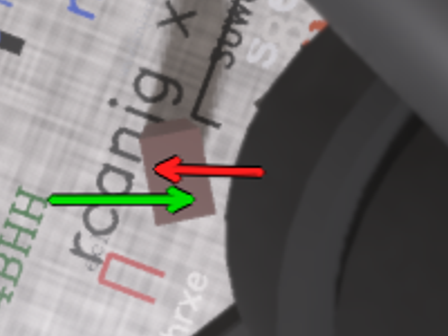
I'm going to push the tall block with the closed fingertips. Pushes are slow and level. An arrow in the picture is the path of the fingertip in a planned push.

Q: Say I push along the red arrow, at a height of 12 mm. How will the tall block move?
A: It slides, and turns clockwise by about 60° (seen from above).
